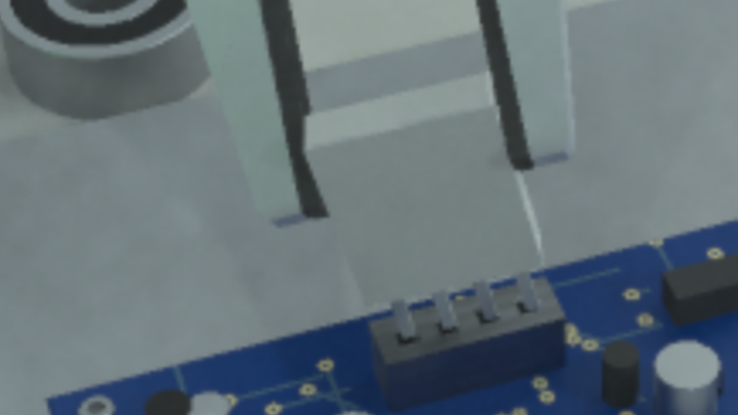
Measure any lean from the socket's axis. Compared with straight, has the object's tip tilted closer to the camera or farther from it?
Closer to the camera.
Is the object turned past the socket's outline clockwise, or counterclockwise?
clockwise
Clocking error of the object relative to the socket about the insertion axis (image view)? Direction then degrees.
CW 15 deg
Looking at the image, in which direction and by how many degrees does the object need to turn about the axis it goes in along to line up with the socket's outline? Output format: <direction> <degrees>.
counterclockwise 15
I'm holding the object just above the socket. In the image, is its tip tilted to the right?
Yes
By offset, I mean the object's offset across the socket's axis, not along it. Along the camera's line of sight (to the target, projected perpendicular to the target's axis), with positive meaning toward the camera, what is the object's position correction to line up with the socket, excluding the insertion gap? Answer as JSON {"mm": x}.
{"mm": -1.7}
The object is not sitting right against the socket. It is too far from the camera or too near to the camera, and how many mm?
Too near to the camera, by 1.7 mm.
